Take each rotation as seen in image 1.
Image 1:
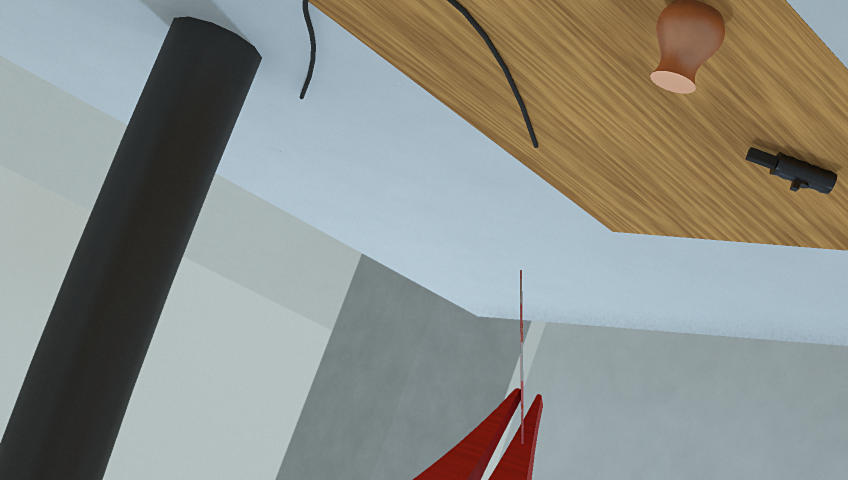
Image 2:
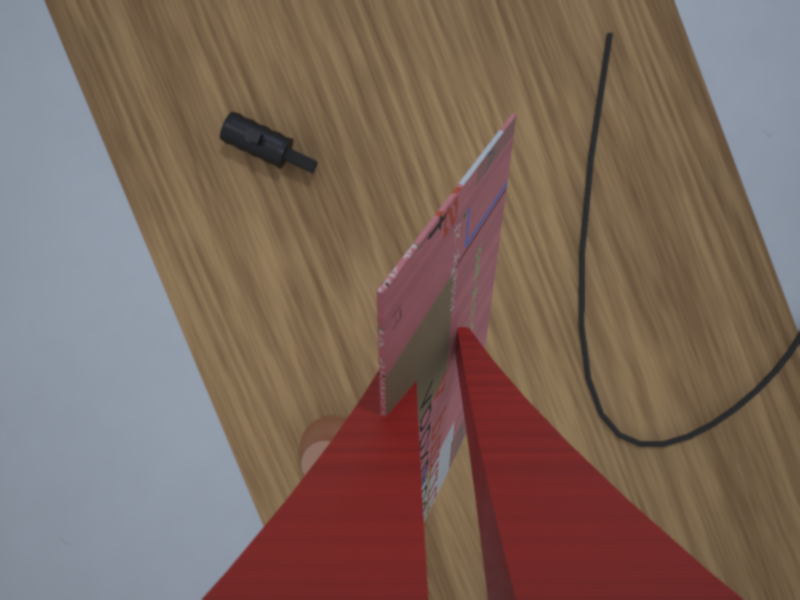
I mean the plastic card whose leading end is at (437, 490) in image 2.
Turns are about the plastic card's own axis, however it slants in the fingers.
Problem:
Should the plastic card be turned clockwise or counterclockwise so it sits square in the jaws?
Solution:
Clockwise
